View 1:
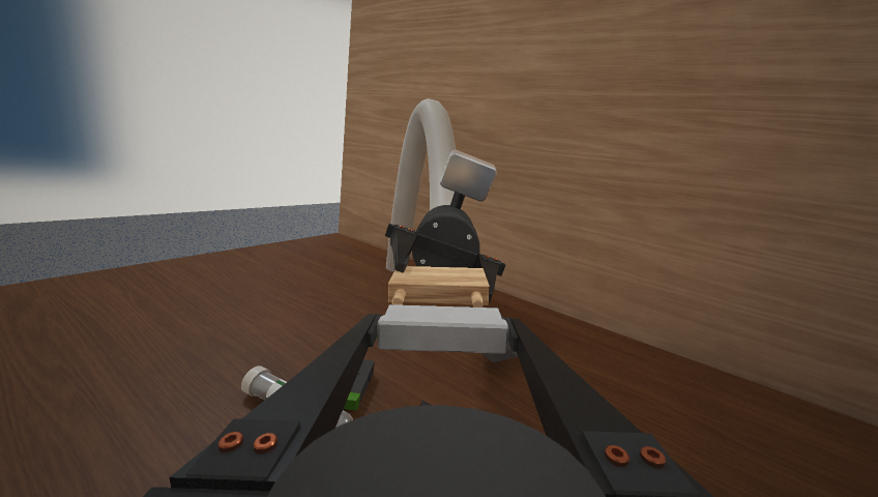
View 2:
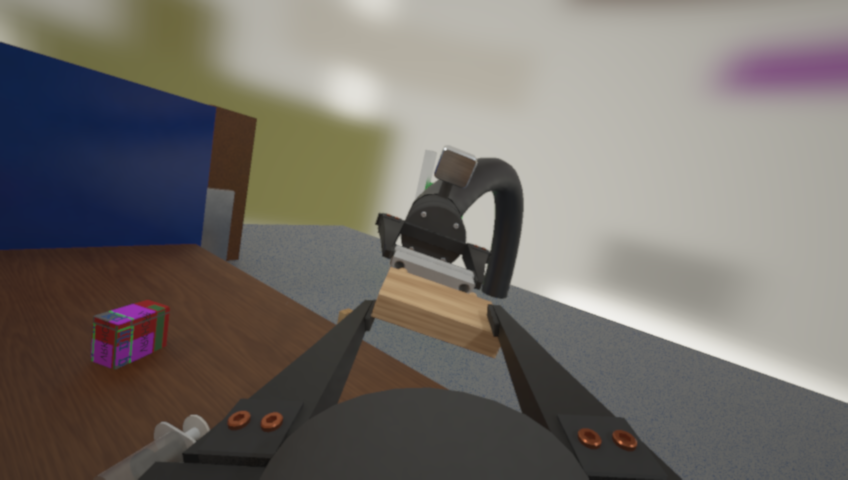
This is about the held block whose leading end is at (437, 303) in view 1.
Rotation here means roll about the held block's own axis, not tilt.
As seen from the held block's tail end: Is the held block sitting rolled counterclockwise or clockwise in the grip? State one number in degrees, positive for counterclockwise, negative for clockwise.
-18
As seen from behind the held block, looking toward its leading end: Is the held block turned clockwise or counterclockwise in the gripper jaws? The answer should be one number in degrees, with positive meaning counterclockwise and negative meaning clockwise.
-18
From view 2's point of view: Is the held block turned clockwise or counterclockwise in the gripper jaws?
clockwise
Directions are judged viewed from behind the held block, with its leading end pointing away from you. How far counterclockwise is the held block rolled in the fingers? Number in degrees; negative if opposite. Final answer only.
-18
